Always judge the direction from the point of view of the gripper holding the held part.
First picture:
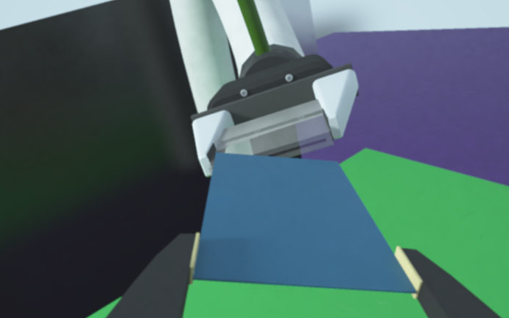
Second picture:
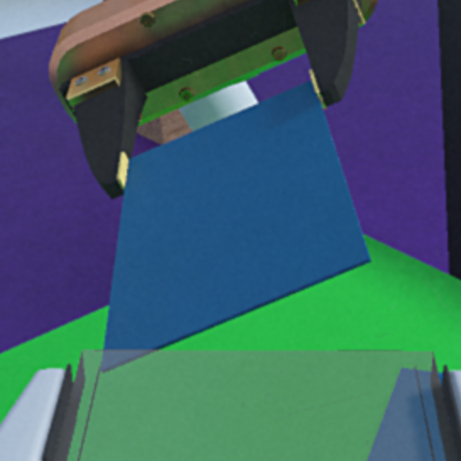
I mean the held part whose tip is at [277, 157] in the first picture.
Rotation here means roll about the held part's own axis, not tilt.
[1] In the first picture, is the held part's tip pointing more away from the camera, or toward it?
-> away
